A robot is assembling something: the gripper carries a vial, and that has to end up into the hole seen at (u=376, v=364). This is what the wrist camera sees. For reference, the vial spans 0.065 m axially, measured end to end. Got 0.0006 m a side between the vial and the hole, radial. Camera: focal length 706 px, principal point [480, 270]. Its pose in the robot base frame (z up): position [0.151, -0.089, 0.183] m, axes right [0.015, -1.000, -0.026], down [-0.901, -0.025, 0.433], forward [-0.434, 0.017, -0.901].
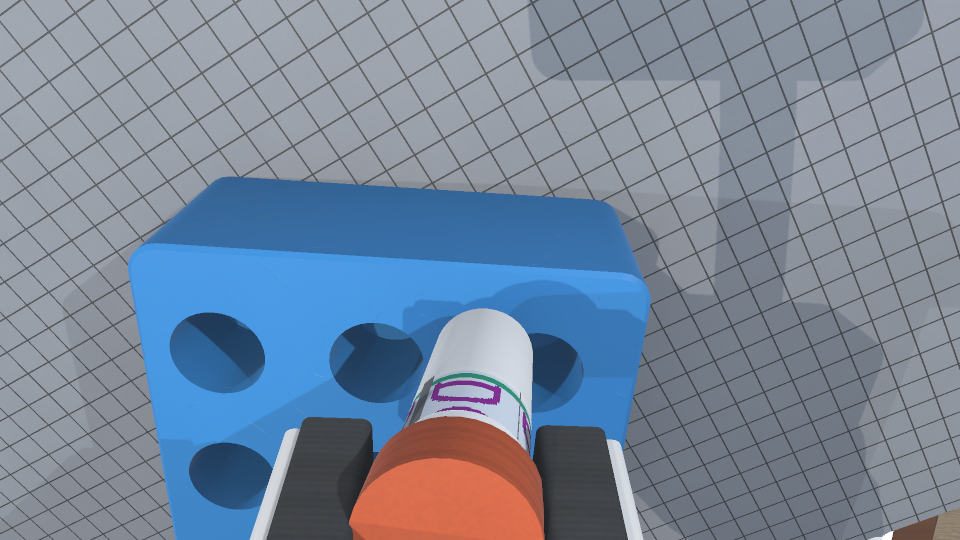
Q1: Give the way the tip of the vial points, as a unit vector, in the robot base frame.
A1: [-0.18, -0.06, -0.98]

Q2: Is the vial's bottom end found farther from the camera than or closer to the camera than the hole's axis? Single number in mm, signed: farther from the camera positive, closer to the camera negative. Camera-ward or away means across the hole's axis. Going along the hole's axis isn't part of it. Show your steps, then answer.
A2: Tip at [484, 353], hole at [376, 364]
Gap along the axis ≈ 8.1 mm
Pushed straight in, it lands at [485, 333]
Its miss has a component of 47.2 px closer to the camera
Scale that way ≈ 3.74 px/mm
Offset = 47.2 / 3.74 = 12.6 mm
Answer: -12.6

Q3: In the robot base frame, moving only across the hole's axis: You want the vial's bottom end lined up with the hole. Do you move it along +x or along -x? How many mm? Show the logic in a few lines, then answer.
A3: Move right ≈ -23.1 mm, along [-0.16, -0.99, 0.00]
Move farther from the camera ≈ 12.6 mm, along [-0.99, 0.16, 0.00]
x: -23.1 × -0.16 + 12.6 × -0.99 = -8.8 mm
Answer: -x, 8.8 mm

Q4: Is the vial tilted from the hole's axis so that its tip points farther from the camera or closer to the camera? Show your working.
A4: Tip at [484, 353]
50 mm back along its center line: [458, 482]
If it were straight, that would be at [477, 533]
The difference has a component of 43.1 px closer to the camera
At about 5.13 px/mm, that's 43.1 / 5.13 = 8.4 mm
Its rear end leans asin(8.4 / 50) = 10° that way, so its tip points farther from the camera
Answer: farther

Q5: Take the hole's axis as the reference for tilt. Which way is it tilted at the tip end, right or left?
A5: right

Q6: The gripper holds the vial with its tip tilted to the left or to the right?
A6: The tip is tilted to the right.

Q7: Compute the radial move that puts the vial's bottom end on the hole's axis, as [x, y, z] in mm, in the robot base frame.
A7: [-8.9, 24.8, 0.0]

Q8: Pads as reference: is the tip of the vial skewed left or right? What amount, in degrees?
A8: right, 6°

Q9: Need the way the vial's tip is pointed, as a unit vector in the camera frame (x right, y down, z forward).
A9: [0.08, -0.26, 0.96]
